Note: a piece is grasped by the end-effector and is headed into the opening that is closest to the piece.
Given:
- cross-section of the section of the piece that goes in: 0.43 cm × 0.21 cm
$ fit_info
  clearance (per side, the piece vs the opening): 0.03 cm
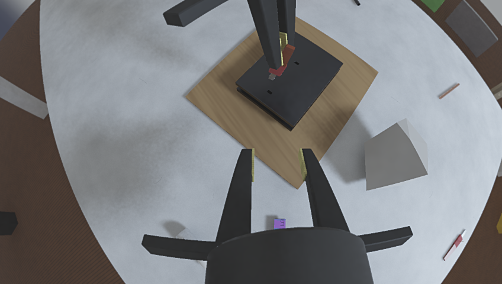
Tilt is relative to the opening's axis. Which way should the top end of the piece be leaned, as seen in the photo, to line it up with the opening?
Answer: Left
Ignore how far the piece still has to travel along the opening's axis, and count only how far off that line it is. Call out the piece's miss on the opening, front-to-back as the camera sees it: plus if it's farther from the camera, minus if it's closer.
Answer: +1.9 mm
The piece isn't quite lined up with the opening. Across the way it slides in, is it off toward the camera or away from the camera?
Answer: away
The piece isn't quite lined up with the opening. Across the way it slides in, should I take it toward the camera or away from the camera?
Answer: toward
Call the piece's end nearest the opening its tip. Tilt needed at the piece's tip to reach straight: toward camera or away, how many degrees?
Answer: Toward, 7°
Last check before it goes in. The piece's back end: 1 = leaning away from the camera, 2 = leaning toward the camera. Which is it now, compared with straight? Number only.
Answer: 2
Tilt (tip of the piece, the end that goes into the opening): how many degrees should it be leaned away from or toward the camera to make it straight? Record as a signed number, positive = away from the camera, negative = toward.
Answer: -7°
